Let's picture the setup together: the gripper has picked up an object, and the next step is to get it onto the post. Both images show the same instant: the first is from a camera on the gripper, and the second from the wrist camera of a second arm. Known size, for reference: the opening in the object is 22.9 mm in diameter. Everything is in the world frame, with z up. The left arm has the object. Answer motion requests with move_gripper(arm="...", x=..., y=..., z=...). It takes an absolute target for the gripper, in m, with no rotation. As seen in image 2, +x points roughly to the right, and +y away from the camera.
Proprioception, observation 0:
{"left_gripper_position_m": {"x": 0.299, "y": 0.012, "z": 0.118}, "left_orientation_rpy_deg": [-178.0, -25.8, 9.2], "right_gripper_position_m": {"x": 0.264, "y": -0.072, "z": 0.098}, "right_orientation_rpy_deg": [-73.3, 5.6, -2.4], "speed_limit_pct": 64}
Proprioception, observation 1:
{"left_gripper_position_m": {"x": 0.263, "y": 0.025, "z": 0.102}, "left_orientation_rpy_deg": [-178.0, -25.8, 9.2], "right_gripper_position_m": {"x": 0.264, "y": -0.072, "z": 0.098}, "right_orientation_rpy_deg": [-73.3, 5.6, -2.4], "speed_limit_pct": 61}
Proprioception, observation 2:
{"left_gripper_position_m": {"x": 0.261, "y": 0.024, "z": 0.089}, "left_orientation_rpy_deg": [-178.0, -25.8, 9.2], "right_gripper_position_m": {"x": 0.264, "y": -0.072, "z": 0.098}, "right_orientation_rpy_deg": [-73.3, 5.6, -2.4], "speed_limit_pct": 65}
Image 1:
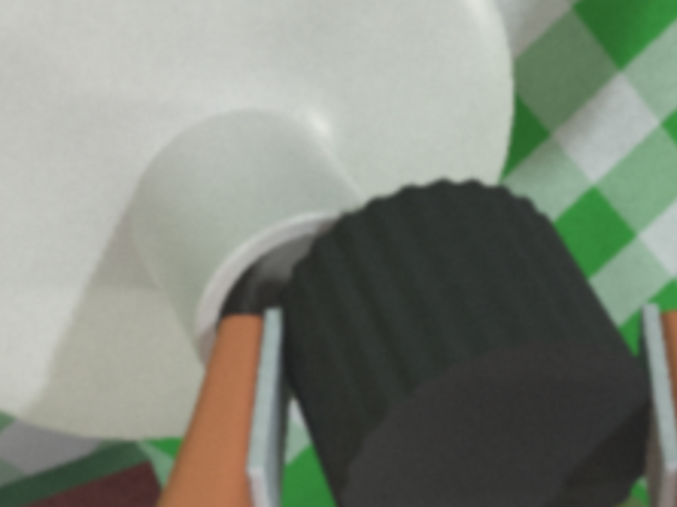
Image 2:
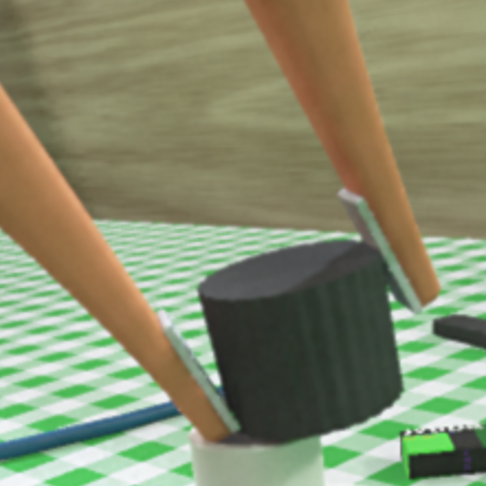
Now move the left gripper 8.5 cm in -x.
move_gripper(arm="left", x=0.176, y=0.024, z=0.089)

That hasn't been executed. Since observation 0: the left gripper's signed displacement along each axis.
{"x": -0.038, "y": 0.012, "z": -0.029}
